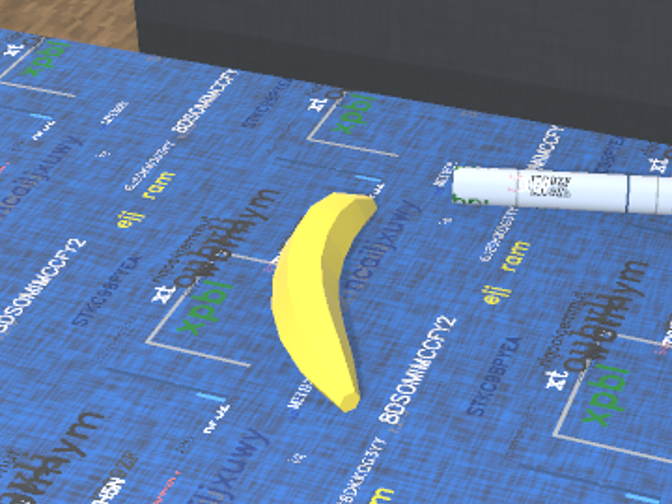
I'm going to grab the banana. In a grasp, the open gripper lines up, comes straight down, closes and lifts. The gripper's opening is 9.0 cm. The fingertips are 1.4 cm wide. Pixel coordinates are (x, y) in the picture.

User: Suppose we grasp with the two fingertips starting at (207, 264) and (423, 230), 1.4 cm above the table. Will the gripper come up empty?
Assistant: Yes.
